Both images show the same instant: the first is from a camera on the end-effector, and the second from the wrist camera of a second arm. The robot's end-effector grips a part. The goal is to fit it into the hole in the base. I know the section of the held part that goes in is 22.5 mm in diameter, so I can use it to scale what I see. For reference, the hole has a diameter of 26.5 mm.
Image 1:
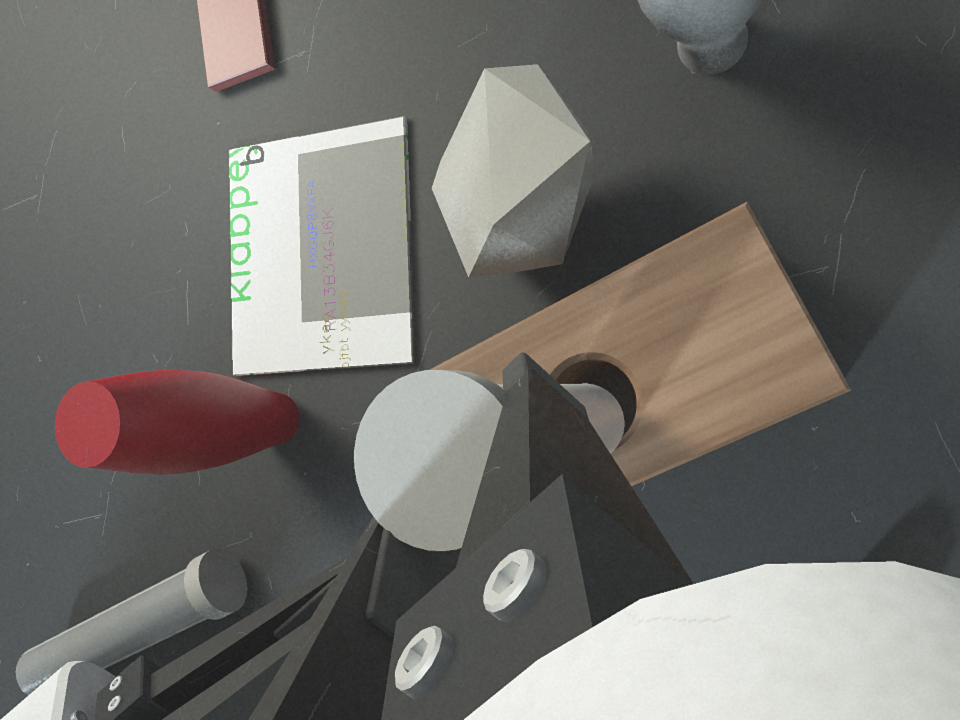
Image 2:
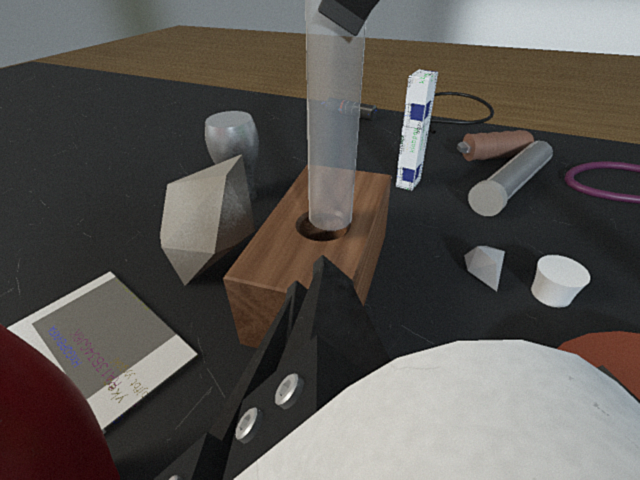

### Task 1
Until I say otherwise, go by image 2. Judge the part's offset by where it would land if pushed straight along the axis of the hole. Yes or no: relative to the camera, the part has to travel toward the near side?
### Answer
No
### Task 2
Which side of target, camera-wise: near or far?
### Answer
Near.
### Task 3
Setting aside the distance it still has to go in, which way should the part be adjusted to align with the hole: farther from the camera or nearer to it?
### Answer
Farther
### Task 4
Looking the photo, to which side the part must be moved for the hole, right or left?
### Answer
Left
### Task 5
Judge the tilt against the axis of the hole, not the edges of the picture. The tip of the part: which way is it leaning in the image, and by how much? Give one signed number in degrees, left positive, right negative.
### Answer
2°
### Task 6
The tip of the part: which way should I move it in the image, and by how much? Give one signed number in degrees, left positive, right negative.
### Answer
-2°
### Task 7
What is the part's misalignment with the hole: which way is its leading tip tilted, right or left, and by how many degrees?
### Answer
Left, 2 degrees
